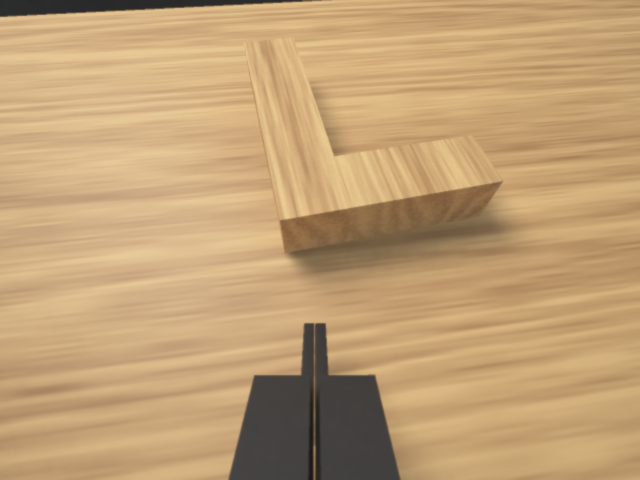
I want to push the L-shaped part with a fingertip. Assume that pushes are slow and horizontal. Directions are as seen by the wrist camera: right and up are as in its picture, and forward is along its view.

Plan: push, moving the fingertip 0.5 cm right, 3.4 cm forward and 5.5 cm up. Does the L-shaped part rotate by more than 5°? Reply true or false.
false
